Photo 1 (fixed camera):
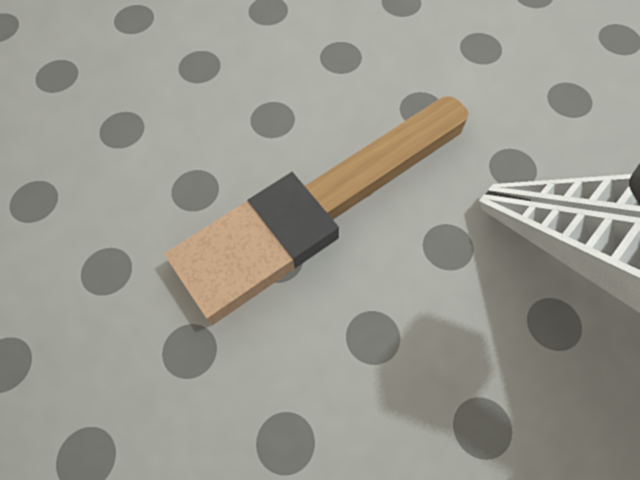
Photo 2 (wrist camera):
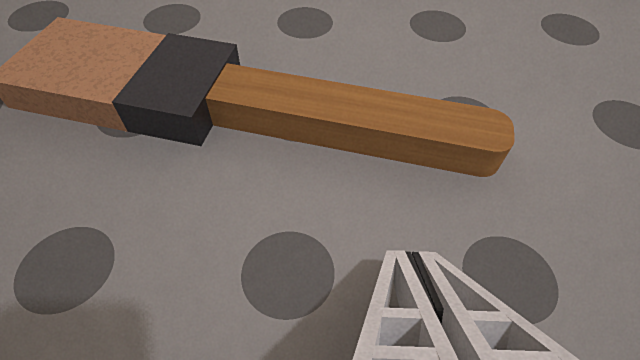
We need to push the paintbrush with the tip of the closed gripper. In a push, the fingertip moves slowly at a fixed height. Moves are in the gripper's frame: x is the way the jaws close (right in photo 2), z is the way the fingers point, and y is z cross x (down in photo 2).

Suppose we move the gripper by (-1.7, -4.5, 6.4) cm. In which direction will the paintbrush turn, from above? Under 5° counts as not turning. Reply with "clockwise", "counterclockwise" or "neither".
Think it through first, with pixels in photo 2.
The push goes from (409, 262) to (339, 60).
In photo 2, it goes mostly up.
The center of mass is at (217, 93).
The push's line passes right of the center of mass.
Pushing up, right of the center of mass, turns it counterclockwise.
Answer: counterclockwise
